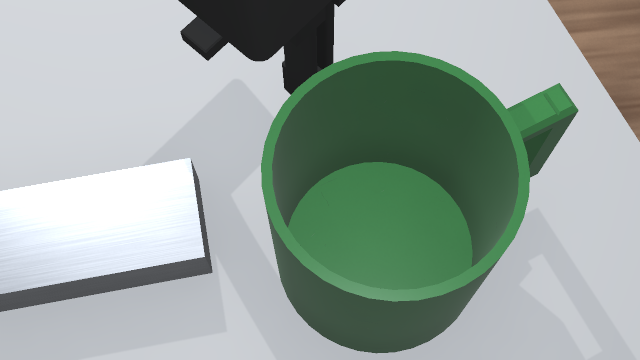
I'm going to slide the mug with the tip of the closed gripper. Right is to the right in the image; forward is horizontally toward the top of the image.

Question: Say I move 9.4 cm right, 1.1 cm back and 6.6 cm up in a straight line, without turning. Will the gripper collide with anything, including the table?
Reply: No
